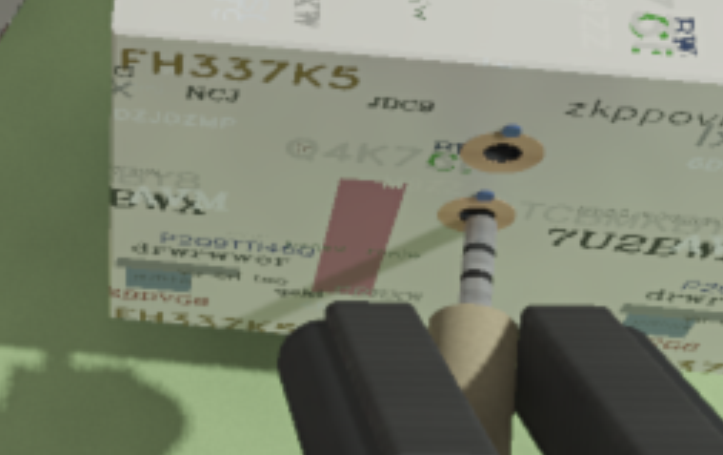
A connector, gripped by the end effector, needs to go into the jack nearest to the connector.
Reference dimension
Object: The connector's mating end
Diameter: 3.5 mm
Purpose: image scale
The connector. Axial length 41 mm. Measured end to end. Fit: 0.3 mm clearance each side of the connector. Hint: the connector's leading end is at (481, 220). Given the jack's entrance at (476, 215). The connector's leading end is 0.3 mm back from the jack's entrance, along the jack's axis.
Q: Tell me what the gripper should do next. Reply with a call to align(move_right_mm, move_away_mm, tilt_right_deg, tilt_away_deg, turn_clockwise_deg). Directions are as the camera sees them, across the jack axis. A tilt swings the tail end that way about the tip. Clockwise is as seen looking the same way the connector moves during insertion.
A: align(-0.5, -0.7, 5, 7, 0)
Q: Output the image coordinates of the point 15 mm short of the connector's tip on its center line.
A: (472, 335)
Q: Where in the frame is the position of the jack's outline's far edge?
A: (476, 223)
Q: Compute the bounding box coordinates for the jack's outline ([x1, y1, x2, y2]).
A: [458, 206, 495, 223]
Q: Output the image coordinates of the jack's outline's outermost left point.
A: (458, 215)
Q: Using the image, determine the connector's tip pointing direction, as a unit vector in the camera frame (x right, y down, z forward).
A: [0.21, -0.78, 0.59]
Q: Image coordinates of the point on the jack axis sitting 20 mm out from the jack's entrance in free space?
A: (480, 381)
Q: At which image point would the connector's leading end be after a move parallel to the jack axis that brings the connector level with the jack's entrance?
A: (481, 217)
